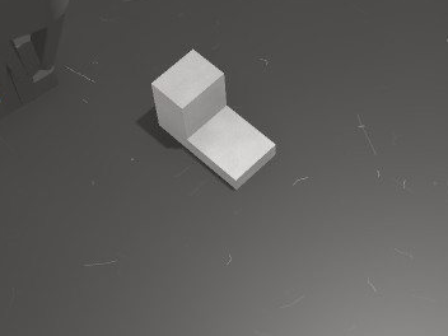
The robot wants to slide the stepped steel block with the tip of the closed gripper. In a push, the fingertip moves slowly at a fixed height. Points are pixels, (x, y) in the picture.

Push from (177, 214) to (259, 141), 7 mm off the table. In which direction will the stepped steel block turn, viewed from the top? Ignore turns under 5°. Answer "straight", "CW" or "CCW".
CCW
